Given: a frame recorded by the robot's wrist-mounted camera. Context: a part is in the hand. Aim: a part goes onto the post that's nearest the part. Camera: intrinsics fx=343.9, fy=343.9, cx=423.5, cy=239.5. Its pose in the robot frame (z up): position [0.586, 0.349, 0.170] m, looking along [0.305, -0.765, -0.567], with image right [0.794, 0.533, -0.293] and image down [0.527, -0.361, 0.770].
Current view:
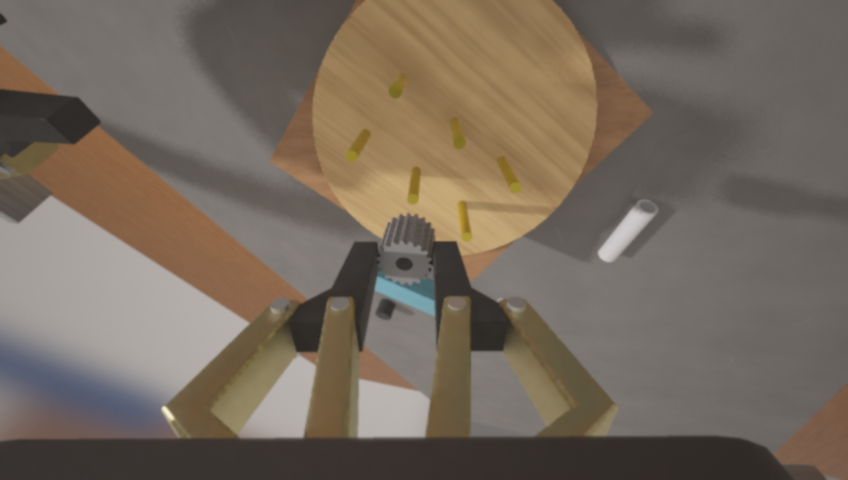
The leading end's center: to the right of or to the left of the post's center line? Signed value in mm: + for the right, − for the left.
0.6

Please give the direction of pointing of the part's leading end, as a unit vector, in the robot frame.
[0.00, -0.35, -0.94]

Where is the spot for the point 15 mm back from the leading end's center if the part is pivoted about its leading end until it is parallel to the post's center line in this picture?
(407, 256)

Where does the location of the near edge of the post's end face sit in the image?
(413, 194)

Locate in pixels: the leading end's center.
(410, 234)

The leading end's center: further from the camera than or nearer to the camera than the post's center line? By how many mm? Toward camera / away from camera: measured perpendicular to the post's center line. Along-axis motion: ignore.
Further, 0.2 mm

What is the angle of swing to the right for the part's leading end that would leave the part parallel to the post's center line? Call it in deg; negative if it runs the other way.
-3

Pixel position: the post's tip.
(412, 199)

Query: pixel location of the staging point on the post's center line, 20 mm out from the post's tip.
(410, 220)

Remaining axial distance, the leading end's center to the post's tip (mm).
30.7 mm

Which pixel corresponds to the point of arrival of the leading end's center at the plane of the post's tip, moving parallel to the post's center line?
(414, 199)

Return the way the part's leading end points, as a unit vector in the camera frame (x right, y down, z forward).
[0.09, -0.59, 0.80]

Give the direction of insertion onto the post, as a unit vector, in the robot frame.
[0.00, -0.45, -0.89]

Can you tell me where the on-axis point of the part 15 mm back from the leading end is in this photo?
(405, 259)

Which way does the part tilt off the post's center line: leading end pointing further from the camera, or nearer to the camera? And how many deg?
Nearer, 5°

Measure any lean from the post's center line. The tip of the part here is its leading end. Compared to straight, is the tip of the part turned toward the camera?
Yes
